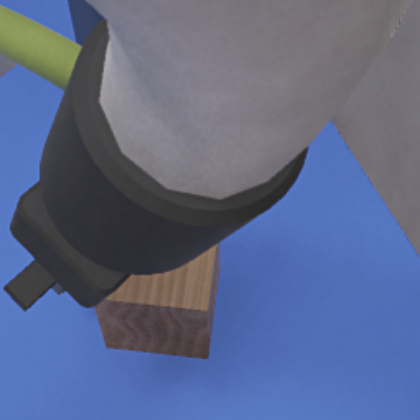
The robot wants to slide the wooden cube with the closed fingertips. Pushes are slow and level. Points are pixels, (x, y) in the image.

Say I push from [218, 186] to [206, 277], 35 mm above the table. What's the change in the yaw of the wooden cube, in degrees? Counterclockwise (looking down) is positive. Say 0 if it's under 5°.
-39
